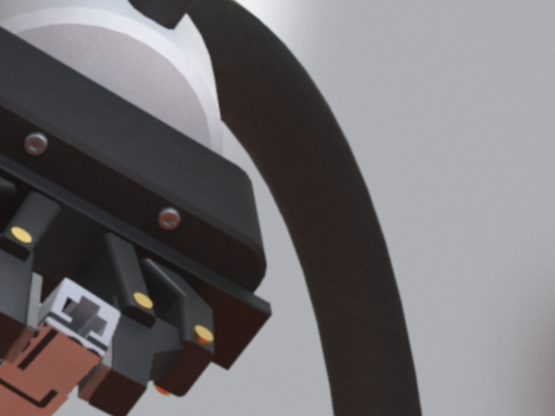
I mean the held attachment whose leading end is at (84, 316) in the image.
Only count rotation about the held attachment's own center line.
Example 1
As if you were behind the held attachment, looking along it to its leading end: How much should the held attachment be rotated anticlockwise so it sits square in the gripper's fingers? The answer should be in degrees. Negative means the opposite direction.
-6

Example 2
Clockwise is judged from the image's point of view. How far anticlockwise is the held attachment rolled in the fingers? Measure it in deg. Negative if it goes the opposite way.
-6

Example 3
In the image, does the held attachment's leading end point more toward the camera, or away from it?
toward

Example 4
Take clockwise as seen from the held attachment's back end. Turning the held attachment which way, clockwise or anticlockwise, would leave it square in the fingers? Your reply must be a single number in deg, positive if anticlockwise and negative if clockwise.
-6
